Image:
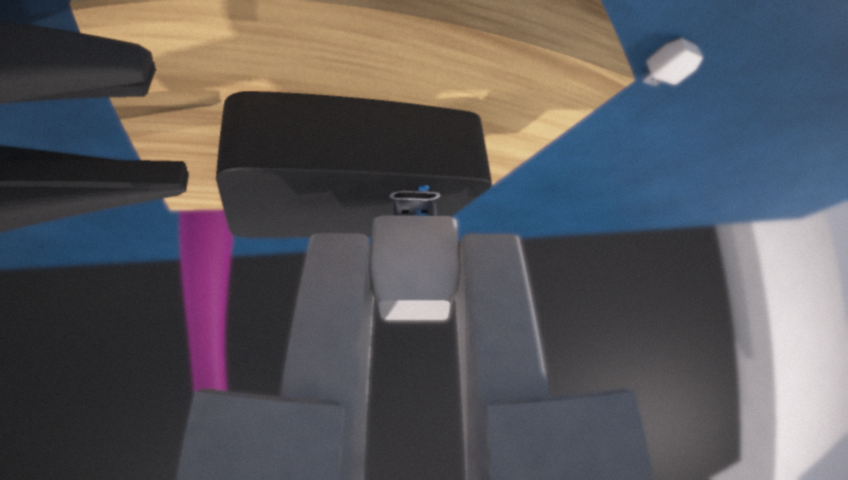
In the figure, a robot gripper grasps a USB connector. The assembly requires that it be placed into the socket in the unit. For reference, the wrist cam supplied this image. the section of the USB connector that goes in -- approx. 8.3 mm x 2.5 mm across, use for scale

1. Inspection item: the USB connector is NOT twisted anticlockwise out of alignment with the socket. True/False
False
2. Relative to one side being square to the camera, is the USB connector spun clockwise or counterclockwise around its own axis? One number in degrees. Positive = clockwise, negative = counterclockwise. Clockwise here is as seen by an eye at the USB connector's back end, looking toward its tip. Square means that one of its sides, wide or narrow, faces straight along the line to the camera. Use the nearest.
0
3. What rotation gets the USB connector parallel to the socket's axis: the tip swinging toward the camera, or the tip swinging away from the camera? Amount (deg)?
Toward, 28 degrees
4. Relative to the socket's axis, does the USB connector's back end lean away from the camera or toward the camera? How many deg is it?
Toward, 28 degrees
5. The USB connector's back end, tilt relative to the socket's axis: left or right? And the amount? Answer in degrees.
Left, 4 degrees
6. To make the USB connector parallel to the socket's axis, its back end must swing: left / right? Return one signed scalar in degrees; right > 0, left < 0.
+4
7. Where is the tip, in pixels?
(414, 204)
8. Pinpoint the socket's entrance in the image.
(415, 195)
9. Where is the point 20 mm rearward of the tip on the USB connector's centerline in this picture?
(414, 287)
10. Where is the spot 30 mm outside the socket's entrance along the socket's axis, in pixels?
(431, 349)
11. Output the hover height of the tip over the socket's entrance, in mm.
1.8 mm
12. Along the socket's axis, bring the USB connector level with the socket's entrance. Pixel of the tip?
(414, 195)
